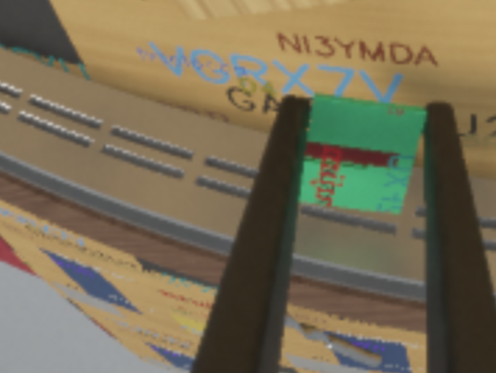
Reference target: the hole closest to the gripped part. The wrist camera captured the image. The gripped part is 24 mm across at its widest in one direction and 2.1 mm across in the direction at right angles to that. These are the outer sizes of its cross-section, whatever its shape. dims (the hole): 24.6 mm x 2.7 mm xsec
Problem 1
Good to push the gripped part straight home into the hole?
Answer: No. Swing the gripped part's back end 4° to the left and 18° toward the viewer, pivoting on its leading end. Twist it 9° clockwise, as seen from its back end. Move the gripped part 1.5 mm away from the viewer. Then slide it straight in.
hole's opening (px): x=348, y=219
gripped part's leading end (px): x=349, y=205
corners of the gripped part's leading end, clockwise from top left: x=299, y=195, x=399, y=208, x=399, y=214, x=298, y=201
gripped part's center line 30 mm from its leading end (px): x=369, y=110
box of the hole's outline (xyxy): [299, 204, 397, 234]
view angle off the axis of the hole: 25°
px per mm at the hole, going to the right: 4.0
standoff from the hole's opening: 11.5 mm
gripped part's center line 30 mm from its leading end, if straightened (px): x=354, y=142
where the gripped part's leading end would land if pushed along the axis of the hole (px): x=347, y=224
